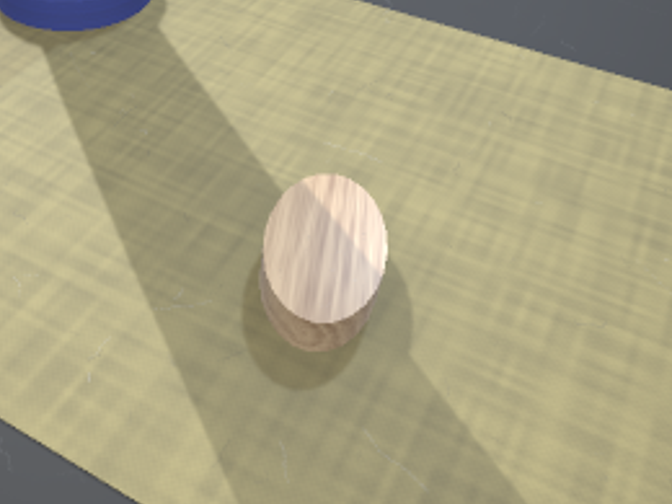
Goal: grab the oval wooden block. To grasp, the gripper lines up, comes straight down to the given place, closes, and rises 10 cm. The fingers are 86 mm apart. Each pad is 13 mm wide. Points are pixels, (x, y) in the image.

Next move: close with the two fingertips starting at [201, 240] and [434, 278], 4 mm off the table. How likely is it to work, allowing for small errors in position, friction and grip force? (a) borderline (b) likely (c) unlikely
b
